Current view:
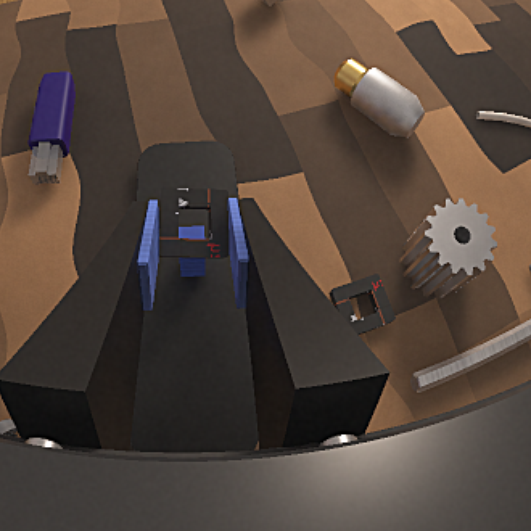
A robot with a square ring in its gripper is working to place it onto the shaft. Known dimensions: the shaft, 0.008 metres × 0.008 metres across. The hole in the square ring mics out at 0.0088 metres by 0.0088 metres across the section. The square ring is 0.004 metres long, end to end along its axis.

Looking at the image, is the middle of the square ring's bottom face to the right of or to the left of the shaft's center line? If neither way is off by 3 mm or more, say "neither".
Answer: neither

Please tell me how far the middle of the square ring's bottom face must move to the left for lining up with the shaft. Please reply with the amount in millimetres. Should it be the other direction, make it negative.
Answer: 0
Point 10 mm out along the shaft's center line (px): (190, 223)
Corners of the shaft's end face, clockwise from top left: (177, 227), (204, 225), (205, 249), (178, 251)

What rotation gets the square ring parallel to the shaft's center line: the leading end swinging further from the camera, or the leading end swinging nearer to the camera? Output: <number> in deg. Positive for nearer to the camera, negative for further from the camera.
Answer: 18

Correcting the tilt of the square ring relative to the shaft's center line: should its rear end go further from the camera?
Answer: Yes
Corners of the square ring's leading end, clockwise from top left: (159, 190), (225, 192), (225, 258), (157, 257)
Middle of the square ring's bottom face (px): (192, 224)
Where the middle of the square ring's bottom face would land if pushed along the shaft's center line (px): (193, 242)

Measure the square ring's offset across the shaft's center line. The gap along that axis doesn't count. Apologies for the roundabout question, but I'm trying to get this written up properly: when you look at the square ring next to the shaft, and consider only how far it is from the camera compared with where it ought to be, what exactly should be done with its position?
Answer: Move it farther from the camera

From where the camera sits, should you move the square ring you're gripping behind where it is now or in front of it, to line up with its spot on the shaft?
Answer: Behind
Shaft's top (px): (191, 238)
